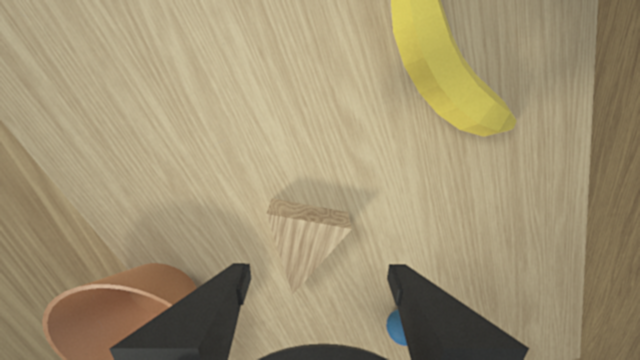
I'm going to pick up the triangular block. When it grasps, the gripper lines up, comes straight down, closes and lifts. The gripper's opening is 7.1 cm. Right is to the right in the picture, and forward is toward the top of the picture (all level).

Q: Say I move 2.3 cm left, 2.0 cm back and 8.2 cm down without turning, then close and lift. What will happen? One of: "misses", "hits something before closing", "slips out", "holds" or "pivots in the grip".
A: hits something before closing
